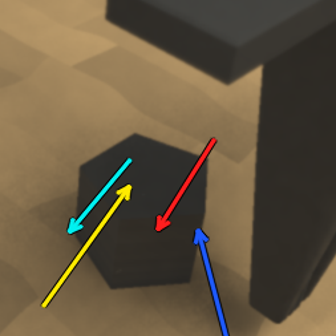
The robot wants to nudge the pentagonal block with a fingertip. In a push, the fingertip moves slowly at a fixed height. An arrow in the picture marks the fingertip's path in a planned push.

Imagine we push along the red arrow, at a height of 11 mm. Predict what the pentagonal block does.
It slides, and turns clockwise by about 30° (seen from above).

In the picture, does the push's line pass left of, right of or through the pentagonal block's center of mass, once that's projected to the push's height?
Right of it

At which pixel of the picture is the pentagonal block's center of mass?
(143, 212)

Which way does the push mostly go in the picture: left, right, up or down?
down
